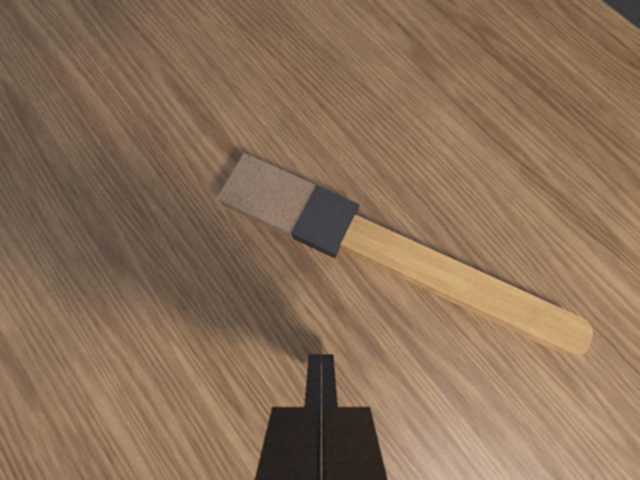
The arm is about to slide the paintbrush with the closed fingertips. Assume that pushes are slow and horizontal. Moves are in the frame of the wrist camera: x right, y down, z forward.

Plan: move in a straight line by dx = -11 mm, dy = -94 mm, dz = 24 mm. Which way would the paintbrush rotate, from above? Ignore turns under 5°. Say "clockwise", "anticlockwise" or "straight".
clockwise

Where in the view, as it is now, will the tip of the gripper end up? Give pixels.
[300, 180]

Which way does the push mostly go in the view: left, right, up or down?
up

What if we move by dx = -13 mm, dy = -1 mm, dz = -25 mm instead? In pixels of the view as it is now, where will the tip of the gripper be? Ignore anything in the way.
[289, 384]

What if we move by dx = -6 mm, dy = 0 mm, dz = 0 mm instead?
[308, 363]
